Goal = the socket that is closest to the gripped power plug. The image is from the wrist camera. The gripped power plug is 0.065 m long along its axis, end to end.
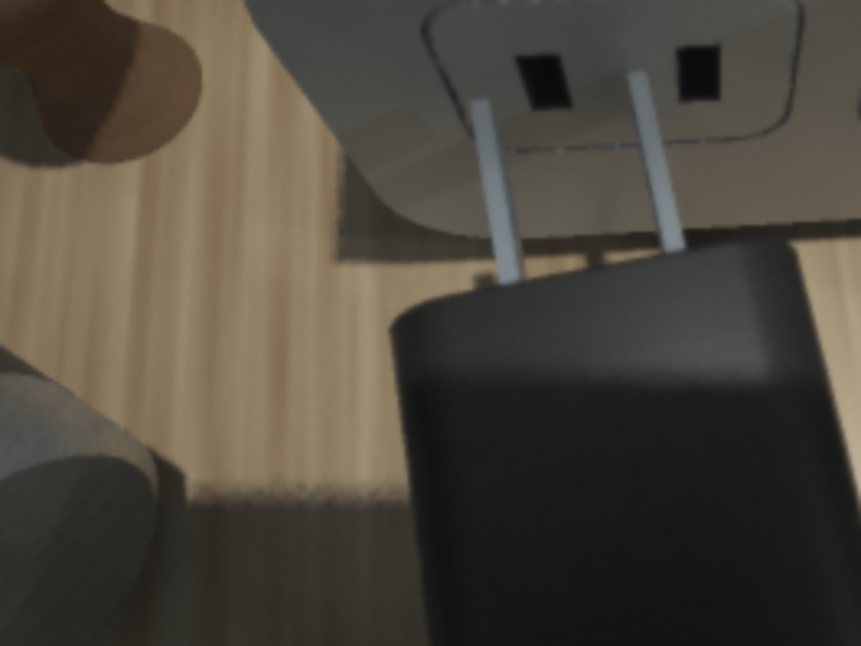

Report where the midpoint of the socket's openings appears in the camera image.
(622, 79)
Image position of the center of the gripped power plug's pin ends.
(562, 102)
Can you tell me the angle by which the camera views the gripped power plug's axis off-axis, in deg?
60°
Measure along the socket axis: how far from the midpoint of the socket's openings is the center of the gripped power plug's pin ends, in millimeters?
1 mm
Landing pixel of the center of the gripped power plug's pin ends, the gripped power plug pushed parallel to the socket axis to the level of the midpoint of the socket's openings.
(562, 89)
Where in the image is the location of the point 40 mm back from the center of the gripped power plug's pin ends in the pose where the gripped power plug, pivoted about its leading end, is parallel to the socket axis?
(573, 600)
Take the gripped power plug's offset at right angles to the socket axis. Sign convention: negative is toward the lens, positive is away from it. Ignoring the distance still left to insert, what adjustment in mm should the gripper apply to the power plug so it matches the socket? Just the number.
-2
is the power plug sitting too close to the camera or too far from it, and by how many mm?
too far from the camera, 2 mm
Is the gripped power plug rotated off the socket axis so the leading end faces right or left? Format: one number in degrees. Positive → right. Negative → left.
-9
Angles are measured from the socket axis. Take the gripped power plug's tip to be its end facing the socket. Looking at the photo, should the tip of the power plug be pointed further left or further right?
It should be pointed further right.
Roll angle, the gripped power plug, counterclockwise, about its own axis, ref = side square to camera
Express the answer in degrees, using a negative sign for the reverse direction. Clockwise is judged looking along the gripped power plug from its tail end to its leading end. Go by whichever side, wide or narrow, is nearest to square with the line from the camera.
1
